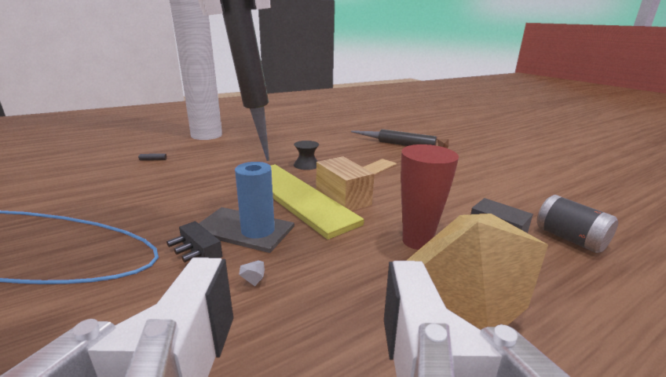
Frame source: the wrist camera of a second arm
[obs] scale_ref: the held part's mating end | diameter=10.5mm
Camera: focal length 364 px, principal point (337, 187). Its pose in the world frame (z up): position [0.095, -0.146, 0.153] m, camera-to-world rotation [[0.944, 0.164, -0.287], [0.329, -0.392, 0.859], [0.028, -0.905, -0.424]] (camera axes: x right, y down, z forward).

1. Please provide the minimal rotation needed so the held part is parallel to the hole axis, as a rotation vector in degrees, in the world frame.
[-5, 6, 0]

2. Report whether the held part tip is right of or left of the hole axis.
right

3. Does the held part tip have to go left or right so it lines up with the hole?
left

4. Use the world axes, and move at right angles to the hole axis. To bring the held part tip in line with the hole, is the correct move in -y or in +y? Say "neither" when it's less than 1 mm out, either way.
-y

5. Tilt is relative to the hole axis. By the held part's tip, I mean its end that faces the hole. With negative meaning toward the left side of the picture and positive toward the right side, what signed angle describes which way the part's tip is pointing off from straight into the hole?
+7.9°

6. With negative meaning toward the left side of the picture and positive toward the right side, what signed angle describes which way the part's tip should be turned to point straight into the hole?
-7.9°

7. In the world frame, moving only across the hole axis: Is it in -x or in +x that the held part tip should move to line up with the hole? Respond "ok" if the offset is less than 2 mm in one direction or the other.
-x

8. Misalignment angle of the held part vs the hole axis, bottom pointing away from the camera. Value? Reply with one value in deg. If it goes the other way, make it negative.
1.2

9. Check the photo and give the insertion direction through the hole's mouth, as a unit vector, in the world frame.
[0.00, 0.00, -1.00]

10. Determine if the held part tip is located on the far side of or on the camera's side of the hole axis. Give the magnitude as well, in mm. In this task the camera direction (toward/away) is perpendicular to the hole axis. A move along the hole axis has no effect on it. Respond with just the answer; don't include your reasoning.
12.4 mm to the far side

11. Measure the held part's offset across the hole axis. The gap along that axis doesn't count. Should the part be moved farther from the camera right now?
No

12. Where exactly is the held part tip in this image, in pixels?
(268, 160)

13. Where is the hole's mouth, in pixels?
(253, 167)

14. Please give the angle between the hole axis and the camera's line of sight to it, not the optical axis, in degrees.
68.2

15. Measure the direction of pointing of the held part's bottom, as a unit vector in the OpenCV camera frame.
[0.10, 0.88, 0.47]

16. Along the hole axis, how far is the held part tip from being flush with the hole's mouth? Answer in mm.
0.3 mm

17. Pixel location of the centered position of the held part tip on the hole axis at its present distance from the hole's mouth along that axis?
(253, 167)

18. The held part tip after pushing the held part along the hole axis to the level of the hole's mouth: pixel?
(268, 160)

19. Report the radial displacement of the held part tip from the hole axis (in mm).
16.5
